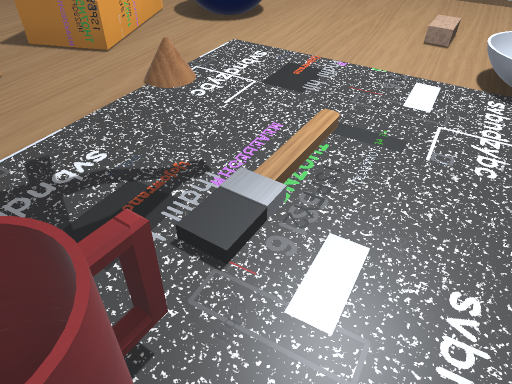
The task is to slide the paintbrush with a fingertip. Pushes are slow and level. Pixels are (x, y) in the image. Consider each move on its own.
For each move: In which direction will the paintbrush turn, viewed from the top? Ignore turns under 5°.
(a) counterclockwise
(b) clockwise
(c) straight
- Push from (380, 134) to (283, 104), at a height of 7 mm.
a
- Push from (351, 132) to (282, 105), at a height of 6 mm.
a
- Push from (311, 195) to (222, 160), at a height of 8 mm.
b
